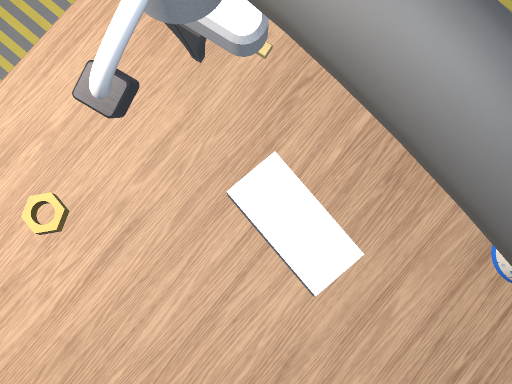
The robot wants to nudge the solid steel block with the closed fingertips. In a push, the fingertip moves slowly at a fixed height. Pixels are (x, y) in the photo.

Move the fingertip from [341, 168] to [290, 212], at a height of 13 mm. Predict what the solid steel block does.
It slides, and turns counterclockwise by about 20° (seen from above).
